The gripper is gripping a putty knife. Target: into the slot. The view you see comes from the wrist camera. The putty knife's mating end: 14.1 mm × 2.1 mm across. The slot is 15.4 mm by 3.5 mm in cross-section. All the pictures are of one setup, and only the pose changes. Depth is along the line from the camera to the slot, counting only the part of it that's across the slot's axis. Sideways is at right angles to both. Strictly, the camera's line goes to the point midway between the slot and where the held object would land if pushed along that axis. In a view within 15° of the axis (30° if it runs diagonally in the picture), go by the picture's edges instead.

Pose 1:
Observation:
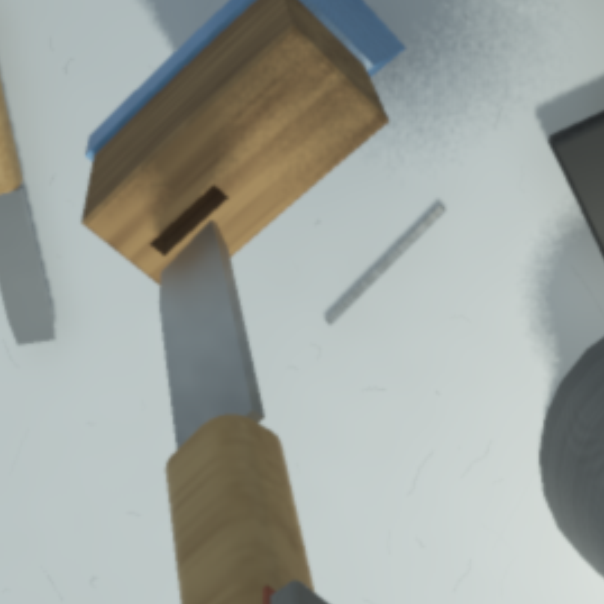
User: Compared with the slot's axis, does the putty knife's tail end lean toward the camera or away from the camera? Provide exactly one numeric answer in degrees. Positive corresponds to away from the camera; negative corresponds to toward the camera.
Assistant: 5
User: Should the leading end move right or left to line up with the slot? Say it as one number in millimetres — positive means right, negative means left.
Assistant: 0.1
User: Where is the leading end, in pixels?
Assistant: [188, 247]
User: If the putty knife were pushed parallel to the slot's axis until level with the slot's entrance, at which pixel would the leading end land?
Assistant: [188, 221]

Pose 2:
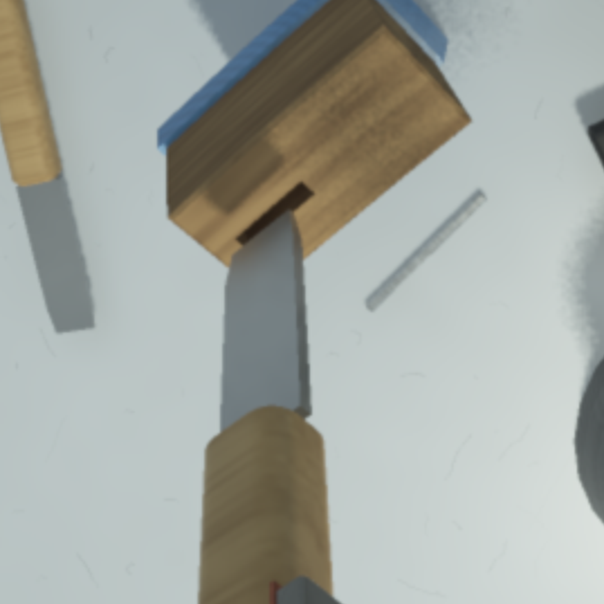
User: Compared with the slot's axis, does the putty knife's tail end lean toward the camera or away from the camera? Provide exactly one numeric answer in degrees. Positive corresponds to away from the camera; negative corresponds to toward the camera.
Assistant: 4
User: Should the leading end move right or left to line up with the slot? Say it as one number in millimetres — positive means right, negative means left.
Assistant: 2.4
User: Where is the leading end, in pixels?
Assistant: [262, 234]
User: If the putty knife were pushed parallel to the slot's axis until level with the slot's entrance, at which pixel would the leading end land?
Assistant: [257, 203]

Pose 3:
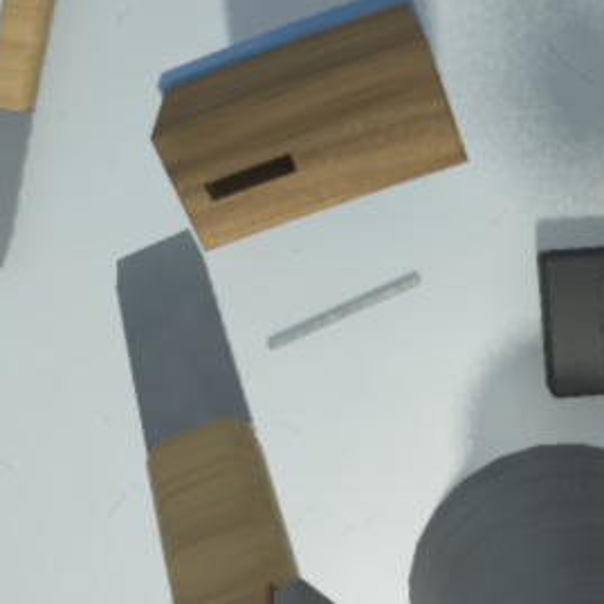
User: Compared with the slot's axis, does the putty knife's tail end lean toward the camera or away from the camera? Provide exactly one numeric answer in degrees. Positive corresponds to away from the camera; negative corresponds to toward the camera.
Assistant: 7
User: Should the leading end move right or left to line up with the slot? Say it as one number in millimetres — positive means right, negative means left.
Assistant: 13.9
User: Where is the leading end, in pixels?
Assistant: [154, 246]
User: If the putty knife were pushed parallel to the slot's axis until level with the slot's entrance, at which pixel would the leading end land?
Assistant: [162, 208]

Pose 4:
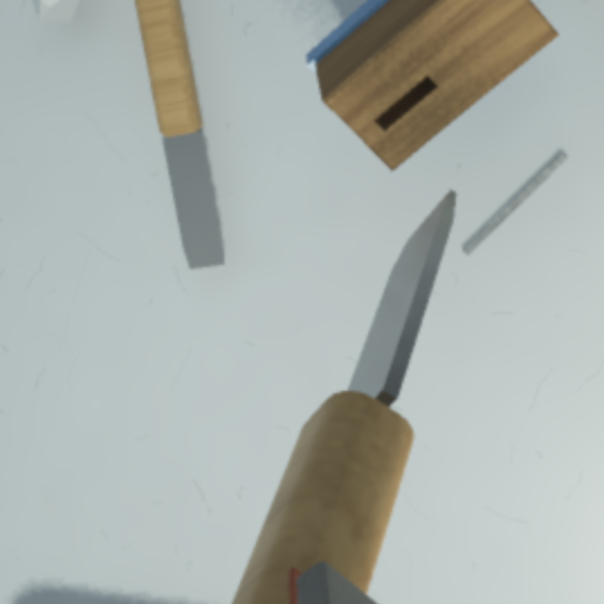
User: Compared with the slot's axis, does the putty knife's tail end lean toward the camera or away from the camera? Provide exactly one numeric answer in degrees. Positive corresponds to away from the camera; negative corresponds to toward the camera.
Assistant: 3
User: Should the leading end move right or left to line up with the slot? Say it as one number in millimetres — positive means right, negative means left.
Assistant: 3.2
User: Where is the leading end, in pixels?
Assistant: [431, 216]
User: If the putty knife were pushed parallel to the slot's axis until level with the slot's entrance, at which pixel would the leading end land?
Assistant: [381, 83]

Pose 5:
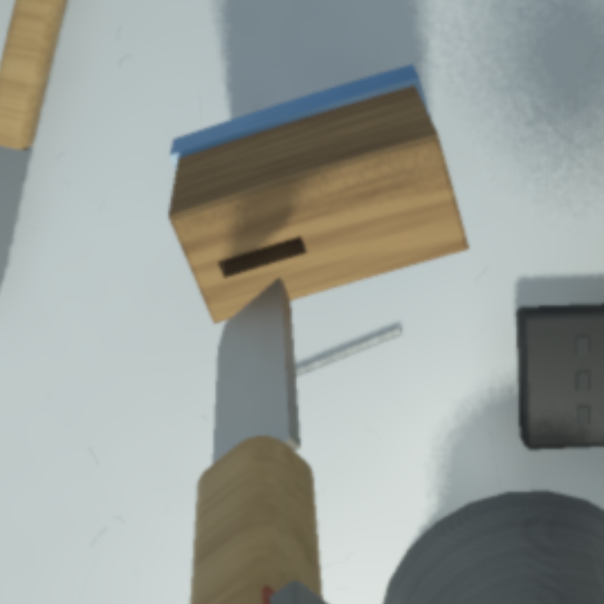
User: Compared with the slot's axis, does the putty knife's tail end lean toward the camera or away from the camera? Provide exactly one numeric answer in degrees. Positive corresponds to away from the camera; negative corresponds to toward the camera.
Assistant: 0
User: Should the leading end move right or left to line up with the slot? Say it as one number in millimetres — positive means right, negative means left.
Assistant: 1.5
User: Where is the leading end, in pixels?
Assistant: [253, 302]
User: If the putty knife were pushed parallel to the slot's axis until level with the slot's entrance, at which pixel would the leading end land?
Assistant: [253, 264]

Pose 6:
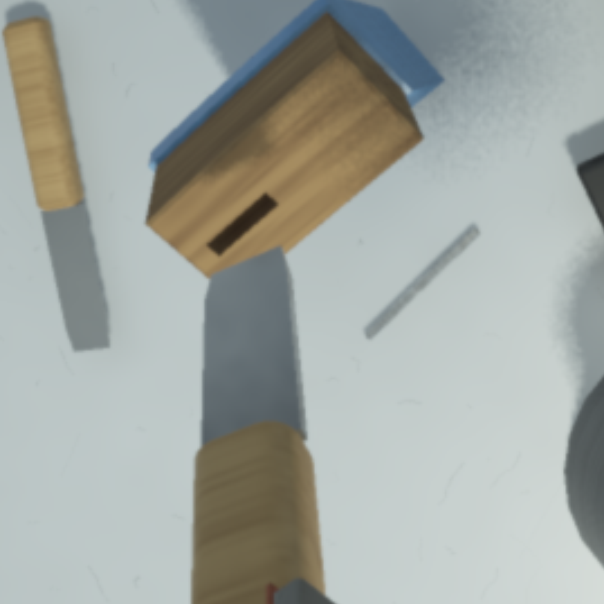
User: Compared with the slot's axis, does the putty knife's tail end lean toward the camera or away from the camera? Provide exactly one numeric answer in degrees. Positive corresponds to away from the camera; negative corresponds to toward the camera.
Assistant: 4
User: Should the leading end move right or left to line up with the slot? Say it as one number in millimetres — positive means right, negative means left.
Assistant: -0.9
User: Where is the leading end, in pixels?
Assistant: [247, 262]
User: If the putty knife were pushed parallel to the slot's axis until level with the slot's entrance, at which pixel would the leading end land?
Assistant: [247, 198]

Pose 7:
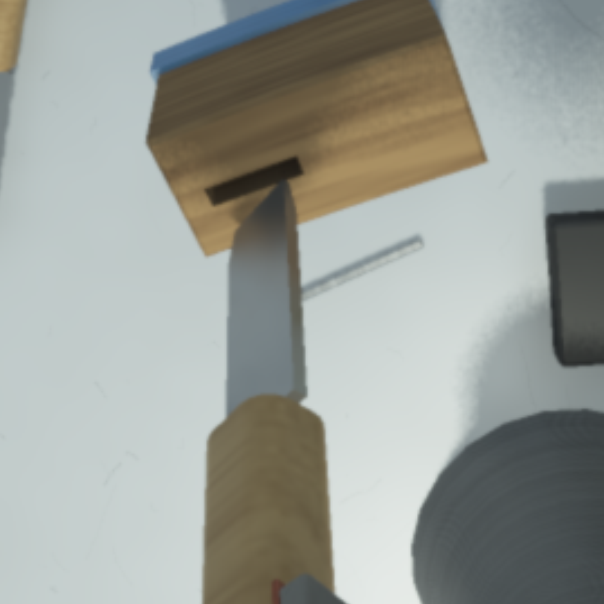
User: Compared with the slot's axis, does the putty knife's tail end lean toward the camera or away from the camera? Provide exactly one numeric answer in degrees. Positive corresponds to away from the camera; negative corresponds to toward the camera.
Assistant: 7
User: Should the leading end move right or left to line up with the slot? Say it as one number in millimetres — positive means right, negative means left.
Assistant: -1.0
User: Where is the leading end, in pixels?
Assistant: [261, 206]
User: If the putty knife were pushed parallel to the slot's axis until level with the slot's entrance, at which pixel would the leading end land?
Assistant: [261, 198]

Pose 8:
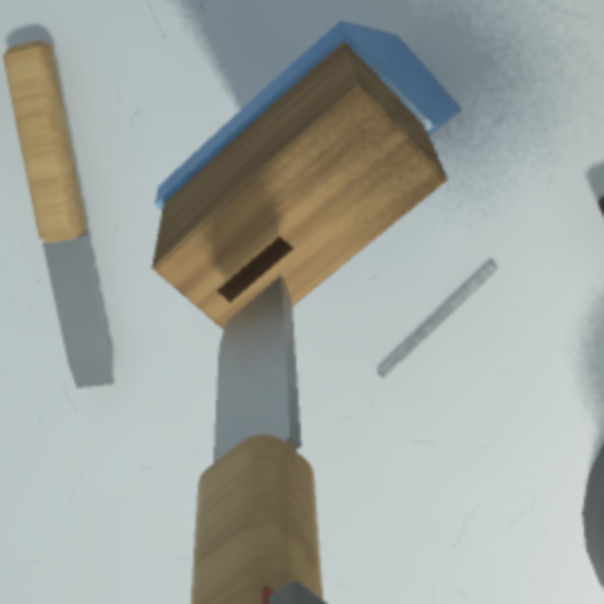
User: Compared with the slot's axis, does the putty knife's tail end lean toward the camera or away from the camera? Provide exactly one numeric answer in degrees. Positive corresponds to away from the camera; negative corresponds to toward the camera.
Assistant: 0
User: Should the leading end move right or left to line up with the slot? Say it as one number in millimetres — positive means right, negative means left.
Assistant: 0.0
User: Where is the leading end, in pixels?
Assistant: [254, 300]
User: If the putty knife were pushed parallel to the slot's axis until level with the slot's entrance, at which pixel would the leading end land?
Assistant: [254, 269]
